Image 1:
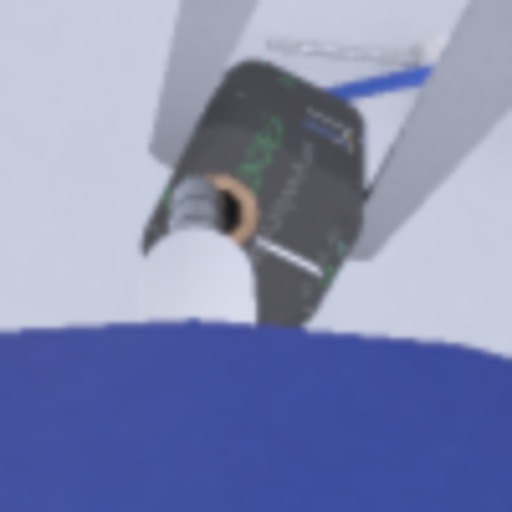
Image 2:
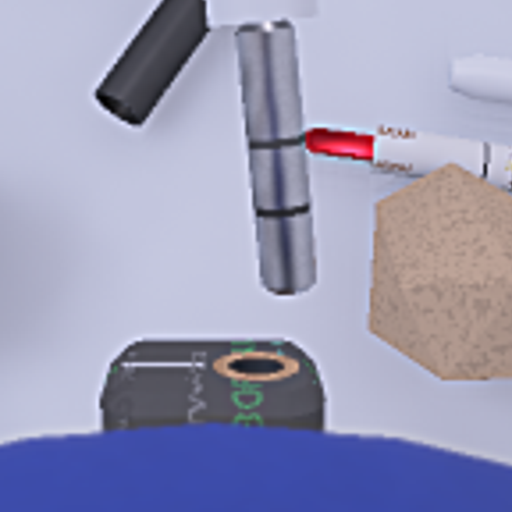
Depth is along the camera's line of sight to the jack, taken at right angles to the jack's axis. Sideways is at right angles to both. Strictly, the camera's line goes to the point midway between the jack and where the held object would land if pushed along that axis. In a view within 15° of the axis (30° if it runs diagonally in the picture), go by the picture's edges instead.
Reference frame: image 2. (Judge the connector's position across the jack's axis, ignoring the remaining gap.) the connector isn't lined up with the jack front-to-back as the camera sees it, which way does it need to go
back, away from the camera
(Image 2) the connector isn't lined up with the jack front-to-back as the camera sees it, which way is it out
forward, toward the camera
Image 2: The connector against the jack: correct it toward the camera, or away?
away
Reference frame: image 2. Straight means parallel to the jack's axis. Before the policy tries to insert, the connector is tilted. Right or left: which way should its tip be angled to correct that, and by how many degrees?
Left, 6 degrees
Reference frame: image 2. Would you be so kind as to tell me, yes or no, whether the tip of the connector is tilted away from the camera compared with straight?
Yes
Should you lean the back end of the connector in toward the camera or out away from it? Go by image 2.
away
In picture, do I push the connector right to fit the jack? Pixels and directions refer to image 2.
No
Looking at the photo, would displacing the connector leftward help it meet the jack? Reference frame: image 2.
Yes
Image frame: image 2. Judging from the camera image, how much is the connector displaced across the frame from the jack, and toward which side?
4 mm toward the right
